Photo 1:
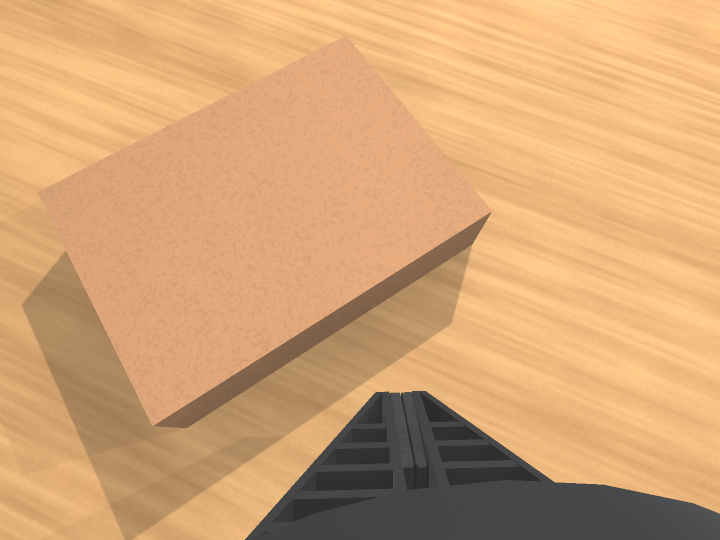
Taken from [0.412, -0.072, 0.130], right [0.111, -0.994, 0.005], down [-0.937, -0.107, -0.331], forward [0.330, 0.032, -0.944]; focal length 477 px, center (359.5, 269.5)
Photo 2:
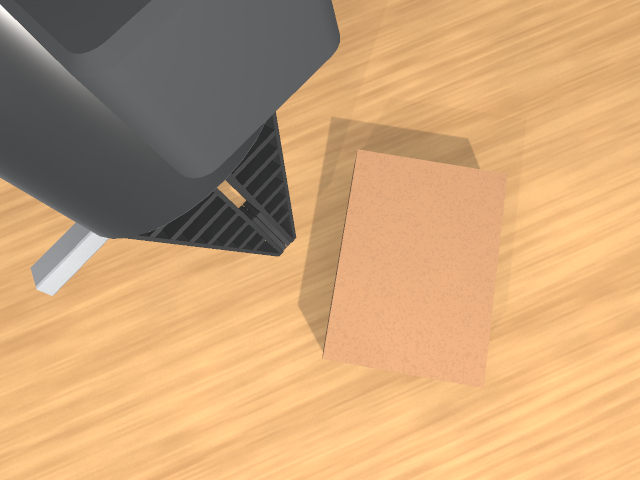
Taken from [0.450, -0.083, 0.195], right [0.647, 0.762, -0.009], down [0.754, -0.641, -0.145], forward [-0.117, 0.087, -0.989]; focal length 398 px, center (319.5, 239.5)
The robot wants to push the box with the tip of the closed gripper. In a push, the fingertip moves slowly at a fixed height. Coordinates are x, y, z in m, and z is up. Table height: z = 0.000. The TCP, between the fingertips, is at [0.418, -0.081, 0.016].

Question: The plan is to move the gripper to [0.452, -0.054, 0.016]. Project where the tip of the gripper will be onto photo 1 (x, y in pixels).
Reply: [305, 264]

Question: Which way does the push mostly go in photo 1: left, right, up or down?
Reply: up

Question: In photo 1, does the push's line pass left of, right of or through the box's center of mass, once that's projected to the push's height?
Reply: Through it

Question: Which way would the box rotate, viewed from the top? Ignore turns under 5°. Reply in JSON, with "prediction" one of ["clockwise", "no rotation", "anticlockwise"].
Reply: {"prediction": "no rotation"}
